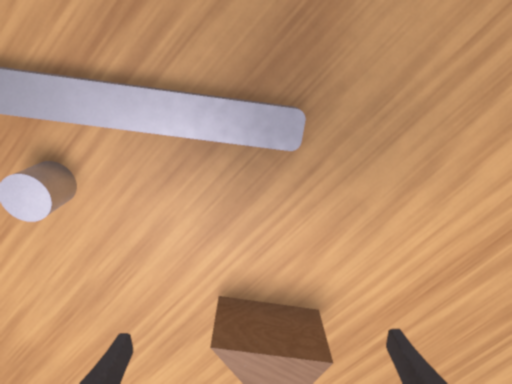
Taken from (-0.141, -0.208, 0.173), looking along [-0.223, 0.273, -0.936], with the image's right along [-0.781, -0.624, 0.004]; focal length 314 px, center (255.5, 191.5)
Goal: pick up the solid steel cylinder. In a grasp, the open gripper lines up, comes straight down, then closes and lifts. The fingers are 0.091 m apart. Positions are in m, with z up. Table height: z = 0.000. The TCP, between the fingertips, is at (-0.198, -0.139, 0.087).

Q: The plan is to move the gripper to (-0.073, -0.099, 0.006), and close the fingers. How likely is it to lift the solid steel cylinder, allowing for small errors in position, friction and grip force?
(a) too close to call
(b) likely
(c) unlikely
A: c

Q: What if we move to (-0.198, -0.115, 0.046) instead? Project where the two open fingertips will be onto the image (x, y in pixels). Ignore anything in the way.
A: (137, 305) and (319, 302)

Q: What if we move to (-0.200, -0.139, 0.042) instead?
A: (168, 270) and (353, 267)

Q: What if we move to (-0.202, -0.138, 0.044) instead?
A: (171, 276) and (357, 273)

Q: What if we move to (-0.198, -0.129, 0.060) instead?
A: (143, 306) and (346, 303)

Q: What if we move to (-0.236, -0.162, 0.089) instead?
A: (253, 358) and (507, 353)
